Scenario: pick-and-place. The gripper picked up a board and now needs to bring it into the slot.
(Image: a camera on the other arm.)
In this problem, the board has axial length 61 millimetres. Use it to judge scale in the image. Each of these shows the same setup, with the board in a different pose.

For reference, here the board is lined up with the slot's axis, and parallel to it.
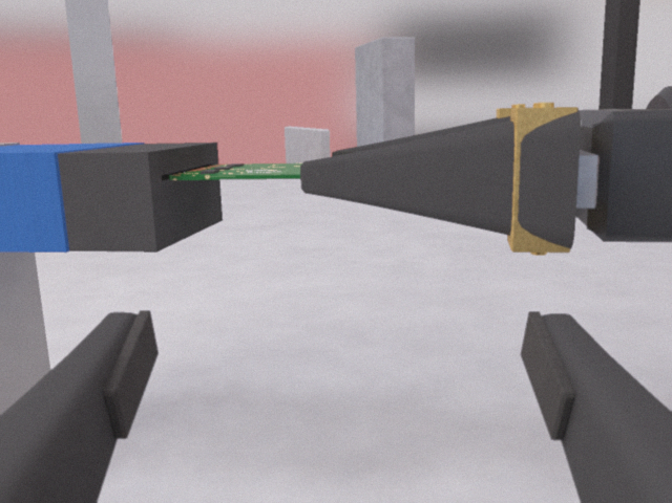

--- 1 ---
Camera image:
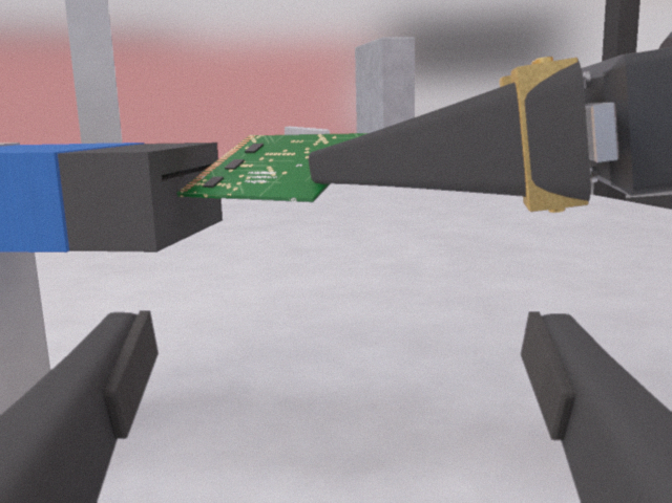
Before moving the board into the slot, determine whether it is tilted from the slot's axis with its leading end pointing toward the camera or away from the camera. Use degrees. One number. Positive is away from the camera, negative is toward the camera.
20
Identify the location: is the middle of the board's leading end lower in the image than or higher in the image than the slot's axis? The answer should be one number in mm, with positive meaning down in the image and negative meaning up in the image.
-2.8
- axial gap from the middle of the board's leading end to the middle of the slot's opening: 8.5 mm

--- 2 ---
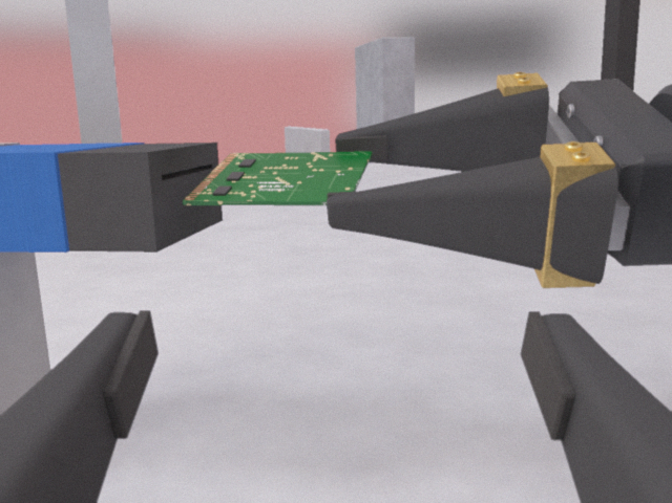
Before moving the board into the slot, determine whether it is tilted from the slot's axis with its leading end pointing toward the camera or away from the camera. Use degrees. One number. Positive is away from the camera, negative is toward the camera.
3
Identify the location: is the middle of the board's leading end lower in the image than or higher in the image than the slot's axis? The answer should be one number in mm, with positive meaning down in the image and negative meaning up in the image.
2.3
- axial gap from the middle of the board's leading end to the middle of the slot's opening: 8.2 mm

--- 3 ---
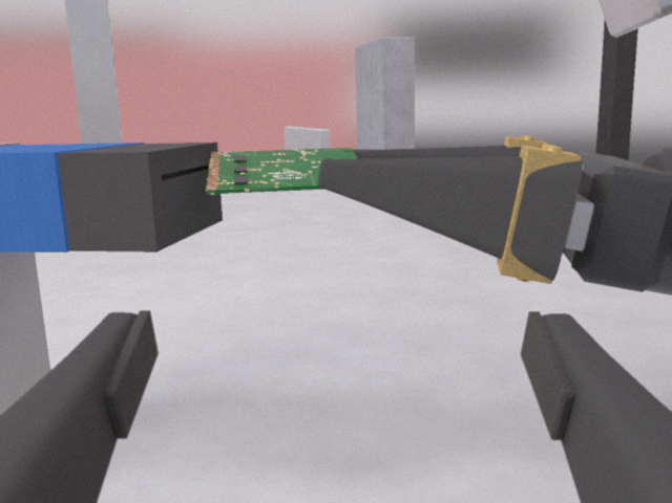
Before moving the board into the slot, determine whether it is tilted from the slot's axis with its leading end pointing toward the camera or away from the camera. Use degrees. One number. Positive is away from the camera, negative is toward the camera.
-19
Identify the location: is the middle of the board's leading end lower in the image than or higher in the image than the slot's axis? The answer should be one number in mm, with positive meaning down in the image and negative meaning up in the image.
0.1
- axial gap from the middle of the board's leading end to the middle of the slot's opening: 7.8 mm

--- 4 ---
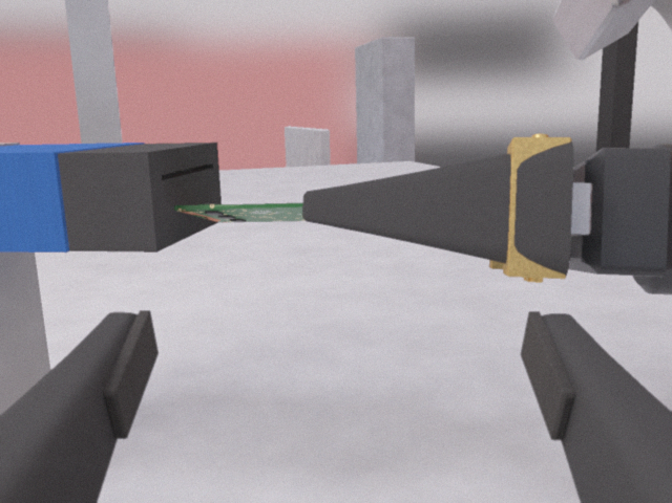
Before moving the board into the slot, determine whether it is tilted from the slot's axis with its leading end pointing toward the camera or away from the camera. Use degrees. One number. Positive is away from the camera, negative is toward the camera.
-1
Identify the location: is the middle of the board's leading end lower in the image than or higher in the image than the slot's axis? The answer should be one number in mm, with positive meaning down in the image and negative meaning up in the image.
17.4
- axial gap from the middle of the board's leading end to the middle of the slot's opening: 1.9 mm

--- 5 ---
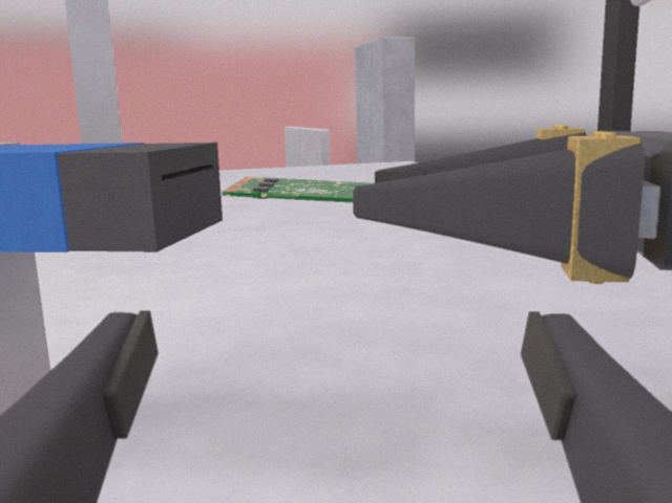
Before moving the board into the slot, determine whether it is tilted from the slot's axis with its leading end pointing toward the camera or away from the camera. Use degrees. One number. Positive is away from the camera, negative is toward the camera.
-9
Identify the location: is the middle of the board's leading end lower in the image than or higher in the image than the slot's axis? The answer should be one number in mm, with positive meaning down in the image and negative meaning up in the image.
5.4
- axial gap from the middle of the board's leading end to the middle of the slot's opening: 20.6 mm
